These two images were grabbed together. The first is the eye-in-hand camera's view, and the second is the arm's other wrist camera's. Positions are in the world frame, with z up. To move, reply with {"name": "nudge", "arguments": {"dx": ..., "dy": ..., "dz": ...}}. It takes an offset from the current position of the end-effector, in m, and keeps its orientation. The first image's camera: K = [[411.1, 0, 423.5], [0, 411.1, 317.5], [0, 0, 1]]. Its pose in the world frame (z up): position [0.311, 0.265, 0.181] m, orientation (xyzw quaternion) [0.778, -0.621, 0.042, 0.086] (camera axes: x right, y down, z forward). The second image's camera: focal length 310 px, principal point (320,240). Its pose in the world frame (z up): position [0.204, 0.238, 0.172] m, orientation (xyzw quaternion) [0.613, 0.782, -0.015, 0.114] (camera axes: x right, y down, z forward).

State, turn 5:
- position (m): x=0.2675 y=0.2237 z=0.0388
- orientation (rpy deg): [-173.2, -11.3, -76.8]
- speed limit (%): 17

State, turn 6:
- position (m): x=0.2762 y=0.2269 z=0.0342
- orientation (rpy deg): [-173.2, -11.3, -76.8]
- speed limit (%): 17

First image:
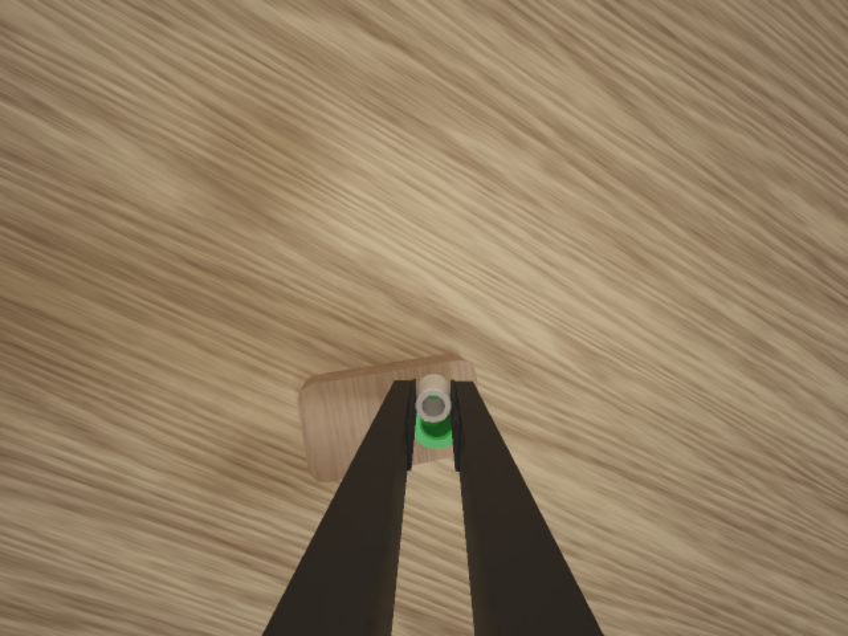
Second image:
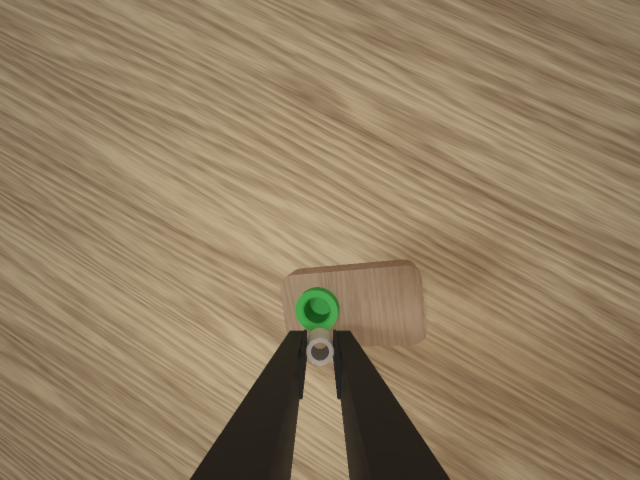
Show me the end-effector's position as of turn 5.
x=0.2675 y=0.2237 z=0.0388
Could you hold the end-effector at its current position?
{"name": "nudge", "arguments": {"dx": 0.0000, "dy": 0.0000, "dz": 0.0000}}
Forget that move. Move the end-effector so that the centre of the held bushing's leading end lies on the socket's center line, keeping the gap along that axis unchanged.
{"name": "nudge", "arguments": {"dx": -0.0130, "dy": -0.0057, "dz": 0.0000}}
